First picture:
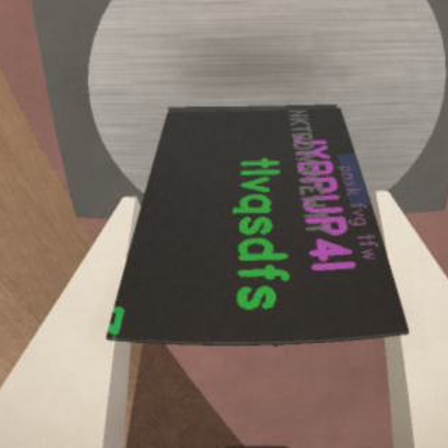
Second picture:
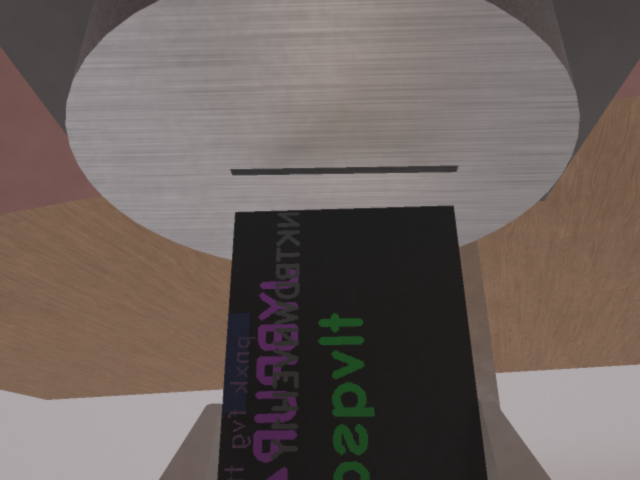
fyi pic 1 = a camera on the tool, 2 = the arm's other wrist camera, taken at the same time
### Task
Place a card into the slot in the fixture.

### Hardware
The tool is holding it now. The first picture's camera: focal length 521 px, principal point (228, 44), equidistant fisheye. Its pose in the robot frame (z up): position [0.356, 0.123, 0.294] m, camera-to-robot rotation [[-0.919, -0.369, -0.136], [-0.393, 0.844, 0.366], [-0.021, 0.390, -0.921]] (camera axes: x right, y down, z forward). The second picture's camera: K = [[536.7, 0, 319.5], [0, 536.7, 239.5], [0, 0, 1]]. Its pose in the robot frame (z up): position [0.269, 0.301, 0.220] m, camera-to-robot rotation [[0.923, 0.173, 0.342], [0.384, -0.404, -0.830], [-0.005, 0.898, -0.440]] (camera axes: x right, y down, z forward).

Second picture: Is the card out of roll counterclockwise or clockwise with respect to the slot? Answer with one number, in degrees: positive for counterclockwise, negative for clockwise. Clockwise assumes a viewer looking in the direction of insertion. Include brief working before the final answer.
Across its tip, its midline runs from (240, 212) to (447, 205)
Matched to the slot, that would run from (240, 211) to (447, 206)
So it's rolled about 1° counterclockwise
Final answer: +1

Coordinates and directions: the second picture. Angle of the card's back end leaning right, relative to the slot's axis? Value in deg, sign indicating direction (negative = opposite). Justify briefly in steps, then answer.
Tip at (343, 209)
50 mm back along its center line: (349, 420)
If it were straight, that would be at (346, 420)
The difference has a component of 2.5 px right
At about 4.81 px/mm, that's 2.5 / 4.81 = 0.5 mm
Its back end leans asin(0.5 / 50) = 1° that way, so its tip points left
Final answer: +1

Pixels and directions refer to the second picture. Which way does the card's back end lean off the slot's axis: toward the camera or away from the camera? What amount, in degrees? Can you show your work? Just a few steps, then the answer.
Tip at (343, 209)
50 mm back along its center line: (349, 420)
If it were straight, that would be at (346, 420)
The difference has a component of 1.0 px away from the camera
At about 0.66 px/mm, that's 1.0 / 0.66 = 1.5 mm
Its back end leans asin(1.5 / 50) = 2° that way, so its tip points toward the camera
Final answer: Away, 2°

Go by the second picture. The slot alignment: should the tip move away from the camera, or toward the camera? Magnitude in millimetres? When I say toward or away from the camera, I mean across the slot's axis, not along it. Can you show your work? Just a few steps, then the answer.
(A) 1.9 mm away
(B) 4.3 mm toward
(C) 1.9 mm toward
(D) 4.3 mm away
The second picture: tip at (343, 209), slot at (343, 170)
The first picture: tip at (253, 111), slot at (252, 109)
Let g be the gap along the axis, d the offset away from the second picture's camera, and s the offset to the right in the second picture
s ≈ -0.2 mm
In the second picture it looks 9.4 mm out along the axis: 0.83 g + 0.55 d = 9.4
In the first picture it looks 0.6 mm out along the axis: 0.5 g - 0.86 d - 0.02 s = 0.6
Solving: g = 8.5 mm, d = 4.3 mm
Final answer: B

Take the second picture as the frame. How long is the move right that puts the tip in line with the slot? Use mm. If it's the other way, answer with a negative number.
+0.2

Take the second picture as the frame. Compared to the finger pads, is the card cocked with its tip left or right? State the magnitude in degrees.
0°
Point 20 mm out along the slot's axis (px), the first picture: (254, 143)
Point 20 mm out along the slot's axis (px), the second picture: (344, 243)
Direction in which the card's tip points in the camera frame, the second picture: [-0.01, -0.91, 0.41]
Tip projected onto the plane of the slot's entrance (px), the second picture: (342, 179)
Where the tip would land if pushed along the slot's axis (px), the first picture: (253, 98)

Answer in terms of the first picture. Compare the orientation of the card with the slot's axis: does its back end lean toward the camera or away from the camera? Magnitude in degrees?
Toward, 2°
